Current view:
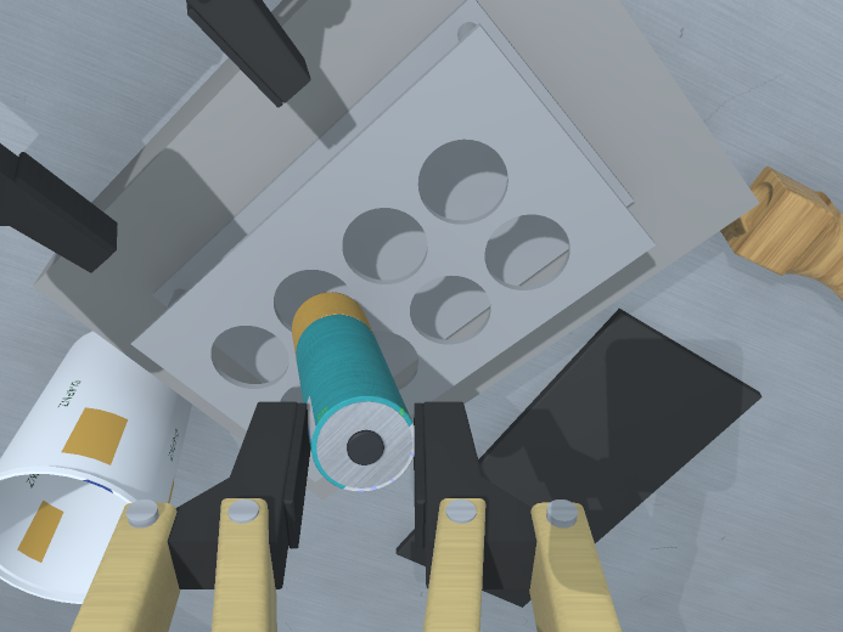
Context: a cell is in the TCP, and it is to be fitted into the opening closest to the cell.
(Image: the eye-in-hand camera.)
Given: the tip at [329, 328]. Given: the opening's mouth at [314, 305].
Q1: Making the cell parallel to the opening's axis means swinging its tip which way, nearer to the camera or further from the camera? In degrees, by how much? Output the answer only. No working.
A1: 16.6° nearer
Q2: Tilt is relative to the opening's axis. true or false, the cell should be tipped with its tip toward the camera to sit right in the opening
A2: true
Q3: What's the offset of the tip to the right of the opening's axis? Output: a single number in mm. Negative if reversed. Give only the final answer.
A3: 4
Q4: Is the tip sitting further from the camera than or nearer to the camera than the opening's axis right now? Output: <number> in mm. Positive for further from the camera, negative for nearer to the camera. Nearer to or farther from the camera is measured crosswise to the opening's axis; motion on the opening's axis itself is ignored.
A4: 3
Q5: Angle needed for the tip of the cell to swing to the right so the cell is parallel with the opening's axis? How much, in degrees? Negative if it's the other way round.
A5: 7.0
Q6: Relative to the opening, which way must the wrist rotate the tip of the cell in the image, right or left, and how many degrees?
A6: Right, 7.0 degrees
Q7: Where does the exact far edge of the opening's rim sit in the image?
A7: [310, 338]
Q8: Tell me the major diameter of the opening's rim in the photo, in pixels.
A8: 82
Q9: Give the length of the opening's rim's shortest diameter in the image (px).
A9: 69
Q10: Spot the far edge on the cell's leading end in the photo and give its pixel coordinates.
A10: [326, 363]
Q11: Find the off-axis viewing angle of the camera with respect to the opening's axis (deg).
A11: 32.4
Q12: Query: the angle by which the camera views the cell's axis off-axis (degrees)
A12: 18.8
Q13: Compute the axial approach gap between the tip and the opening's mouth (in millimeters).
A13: 5
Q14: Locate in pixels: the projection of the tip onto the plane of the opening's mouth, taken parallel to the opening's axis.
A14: [331, 317]
